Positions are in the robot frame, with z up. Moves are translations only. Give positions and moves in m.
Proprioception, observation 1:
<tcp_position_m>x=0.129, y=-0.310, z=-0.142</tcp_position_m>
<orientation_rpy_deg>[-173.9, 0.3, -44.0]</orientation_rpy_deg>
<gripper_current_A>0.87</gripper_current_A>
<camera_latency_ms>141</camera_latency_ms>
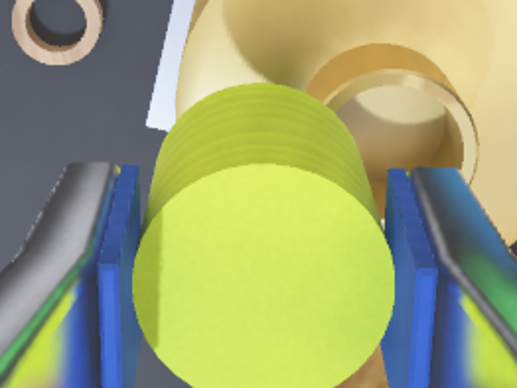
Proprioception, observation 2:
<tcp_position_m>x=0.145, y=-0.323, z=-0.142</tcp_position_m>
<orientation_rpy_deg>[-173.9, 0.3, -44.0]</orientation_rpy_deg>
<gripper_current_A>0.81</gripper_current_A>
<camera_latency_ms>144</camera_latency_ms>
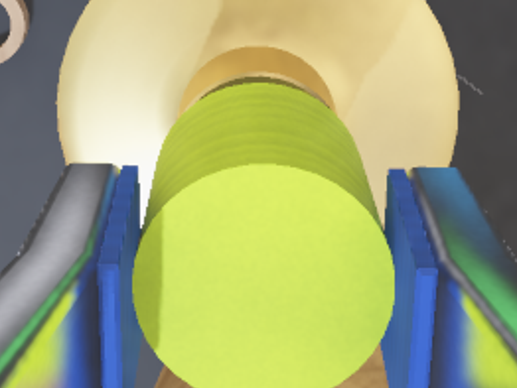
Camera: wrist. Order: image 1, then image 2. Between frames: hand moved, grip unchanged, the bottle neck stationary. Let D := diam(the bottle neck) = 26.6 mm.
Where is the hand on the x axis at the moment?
0.145
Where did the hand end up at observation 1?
x=0.129, y=-0.310, z=-0.142
